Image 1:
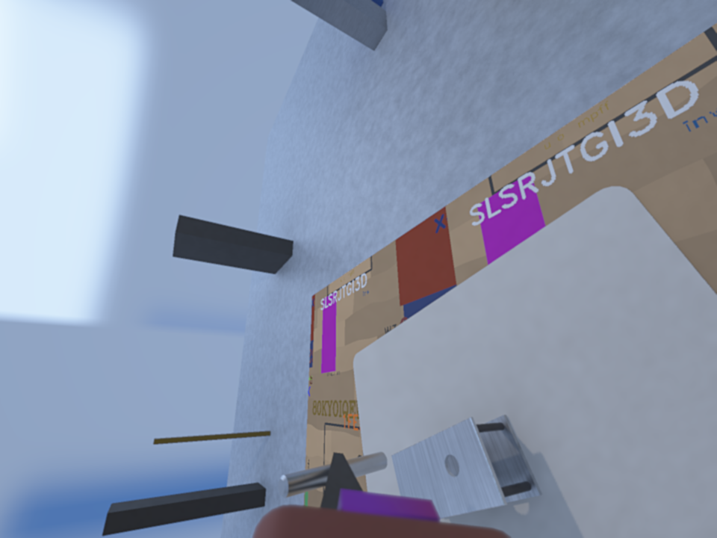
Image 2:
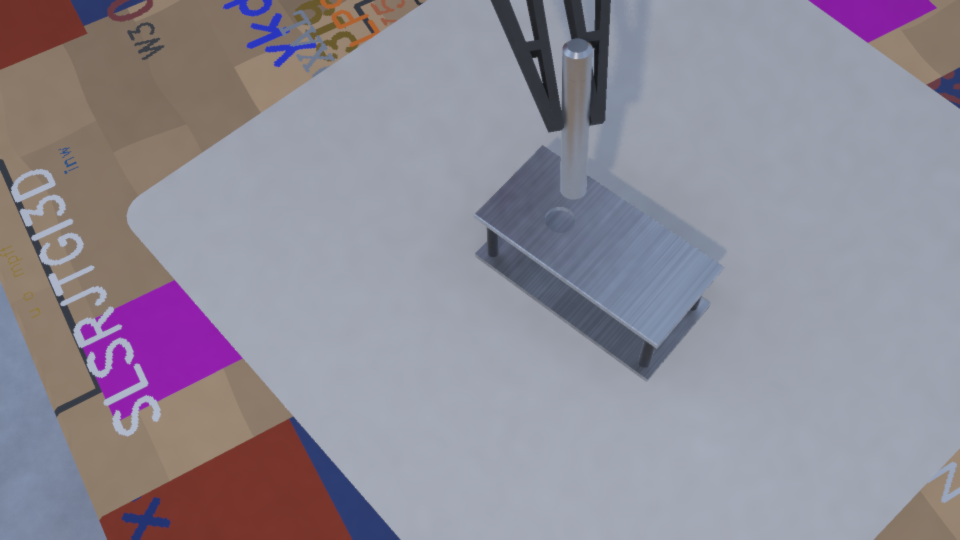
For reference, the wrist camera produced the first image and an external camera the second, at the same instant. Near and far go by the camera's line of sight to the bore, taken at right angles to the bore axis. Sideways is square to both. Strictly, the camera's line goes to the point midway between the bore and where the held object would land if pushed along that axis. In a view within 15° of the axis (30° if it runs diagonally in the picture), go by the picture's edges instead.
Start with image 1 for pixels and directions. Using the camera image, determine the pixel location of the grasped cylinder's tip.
(383, 460)
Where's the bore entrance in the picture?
(451, 465)
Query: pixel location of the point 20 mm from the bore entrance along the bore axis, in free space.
(428, 469)
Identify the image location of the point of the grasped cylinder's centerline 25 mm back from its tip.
(351, 468)
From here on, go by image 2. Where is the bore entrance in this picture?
(560, 219)
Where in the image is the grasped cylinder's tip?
(573, 192)
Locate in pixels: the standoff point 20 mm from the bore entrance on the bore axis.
(562, 192)
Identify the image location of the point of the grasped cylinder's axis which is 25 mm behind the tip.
(574, 143)
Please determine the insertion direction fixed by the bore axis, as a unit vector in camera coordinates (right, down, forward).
[0.01, 0.48, 0.88]
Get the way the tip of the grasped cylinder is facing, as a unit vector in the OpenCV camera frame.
[0.05, 0.61, 0.79]
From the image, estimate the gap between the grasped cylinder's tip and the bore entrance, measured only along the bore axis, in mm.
43.0
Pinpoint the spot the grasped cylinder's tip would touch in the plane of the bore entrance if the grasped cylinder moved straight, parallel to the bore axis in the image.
(566, 251)
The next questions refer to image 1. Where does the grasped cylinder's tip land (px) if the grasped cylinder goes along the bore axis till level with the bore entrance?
(435, 452)
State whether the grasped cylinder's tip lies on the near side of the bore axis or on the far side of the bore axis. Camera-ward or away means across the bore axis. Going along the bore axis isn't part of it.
Far side
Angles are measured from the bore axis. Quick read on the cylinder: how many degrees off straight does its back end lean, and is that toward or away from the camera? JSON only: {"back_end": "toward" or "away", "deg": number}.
{"back_end": "toward", "deg": 8}
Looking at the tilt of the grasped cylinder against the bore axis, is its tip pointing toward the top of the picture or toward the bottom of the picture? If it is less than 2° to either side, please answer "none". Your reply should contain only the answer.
Up
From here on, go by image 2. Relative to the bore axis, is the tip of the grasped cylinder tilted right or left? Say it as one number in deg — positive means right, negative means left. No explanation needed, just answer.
+3
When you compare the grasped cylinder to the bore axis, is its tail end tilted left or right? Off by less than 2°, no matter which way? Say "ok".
Left
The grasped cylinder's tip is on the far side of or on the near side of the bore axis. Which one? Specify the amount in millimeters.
14.3 mm to the near side
